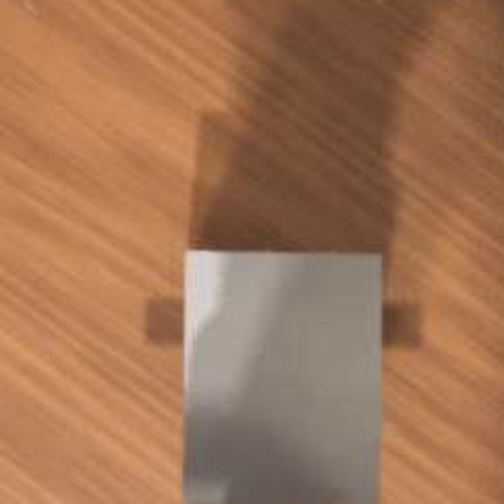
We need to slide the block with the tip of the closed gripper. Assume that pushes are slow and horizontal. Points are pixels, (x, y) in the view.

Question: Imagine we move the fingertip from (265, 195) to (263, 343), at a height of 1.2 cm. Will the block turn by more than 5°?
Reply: No
